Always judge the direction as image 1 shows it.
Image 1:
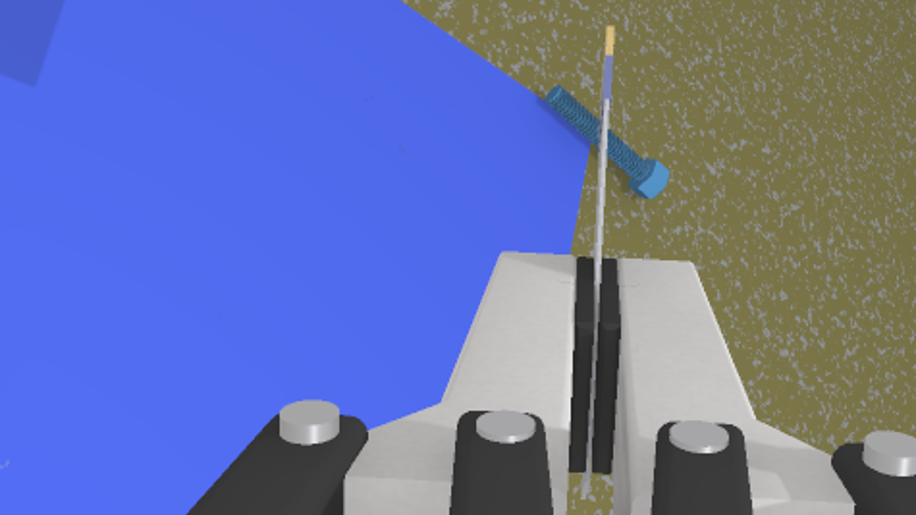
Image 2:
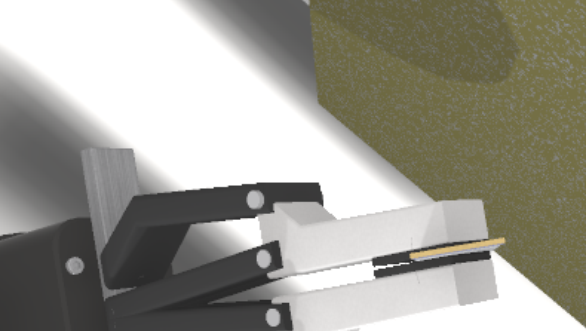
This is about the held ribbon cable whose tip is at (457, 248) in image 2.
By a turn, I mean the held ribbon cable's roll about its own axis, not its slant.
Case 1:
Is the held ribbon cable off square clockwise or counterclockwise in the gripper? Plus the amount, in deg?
0°
